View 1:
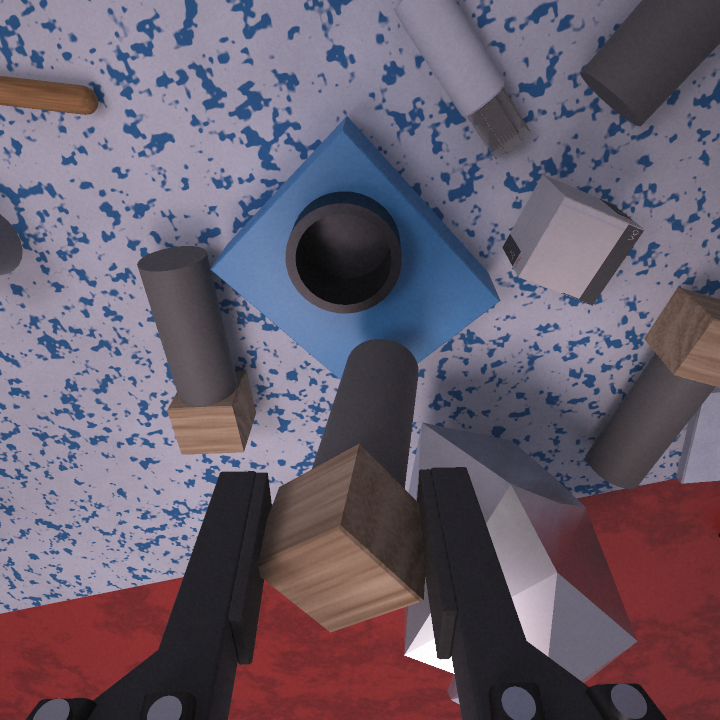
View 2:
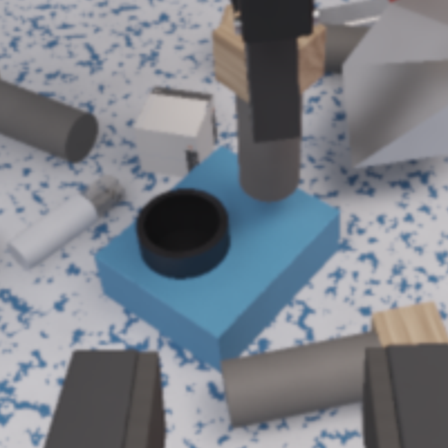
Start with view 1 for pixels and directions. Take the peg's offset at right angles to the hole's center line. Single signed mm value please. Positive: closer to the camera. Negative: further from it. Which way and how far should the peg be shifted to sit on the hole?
31.8

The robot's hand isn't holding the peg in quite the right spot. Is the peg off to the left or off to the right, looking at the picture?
It's off to the right.

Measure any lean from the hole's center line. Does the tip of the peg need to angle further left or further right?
Further left

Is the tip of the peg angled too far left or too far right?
Too far right

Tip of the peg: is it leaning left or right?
Right.
